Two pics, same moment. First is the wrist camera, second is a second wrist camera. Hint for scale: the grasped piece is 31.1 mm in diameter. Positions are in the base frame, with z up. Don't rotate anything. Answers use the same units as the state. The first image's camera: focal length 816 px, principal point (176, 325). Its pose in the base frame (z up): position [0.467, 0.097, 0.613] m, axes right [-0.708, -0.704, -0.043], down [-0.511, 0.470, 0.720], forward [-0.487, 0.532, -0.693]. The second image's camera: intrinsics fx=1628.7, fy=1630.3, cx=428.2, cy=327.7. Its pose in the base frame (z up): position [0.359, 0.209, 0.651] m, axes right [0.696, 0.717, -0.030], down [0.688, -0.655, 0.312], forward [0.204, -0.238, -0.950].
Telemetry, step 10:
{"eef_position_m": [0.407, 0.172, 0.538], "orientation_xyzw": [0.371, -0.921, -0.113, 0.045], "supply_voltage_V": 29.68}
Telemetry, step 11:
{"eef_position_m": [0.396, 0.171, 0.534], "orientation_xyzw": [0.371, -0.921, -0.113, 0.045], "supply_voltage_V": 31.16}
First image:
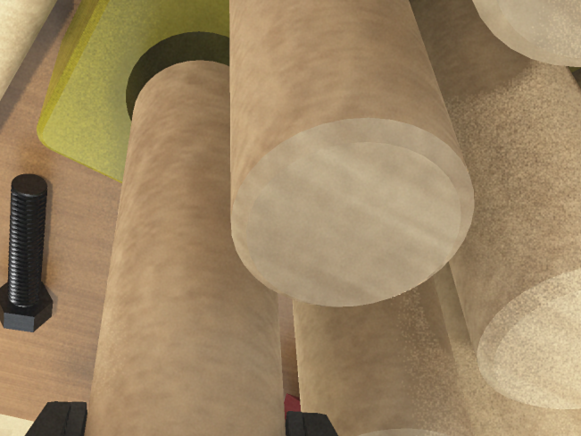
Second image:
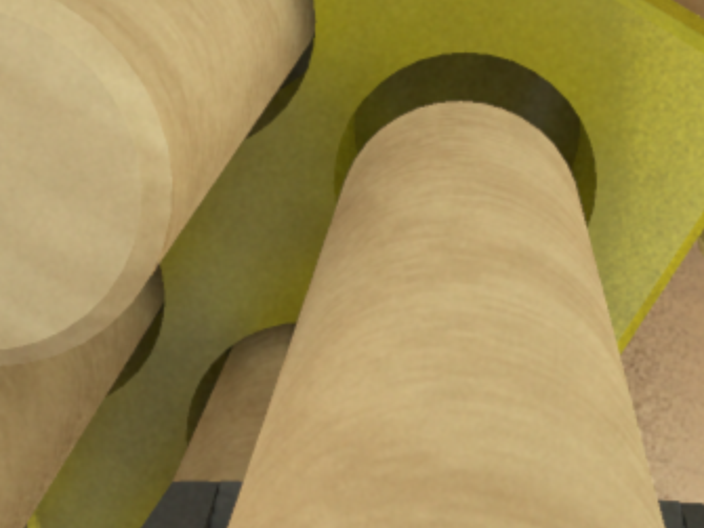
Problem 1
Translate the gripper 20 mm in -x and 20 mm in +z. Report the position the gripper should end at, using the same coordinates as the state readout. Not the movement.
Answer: [0.376, 0.171, 0.554]

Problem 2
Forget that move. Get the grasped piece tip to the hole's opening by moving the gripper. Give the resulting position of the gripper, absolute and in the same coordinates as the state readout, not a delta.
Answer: [0.395, 0.173, 0.523]

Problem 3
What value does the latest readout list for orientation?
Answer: [0.371, -0.921, -0.113, 0.045]

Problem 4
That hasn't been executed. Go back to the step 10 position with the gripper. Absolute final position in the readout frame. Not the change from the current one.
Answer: [0.407, 0.172, 0.538]
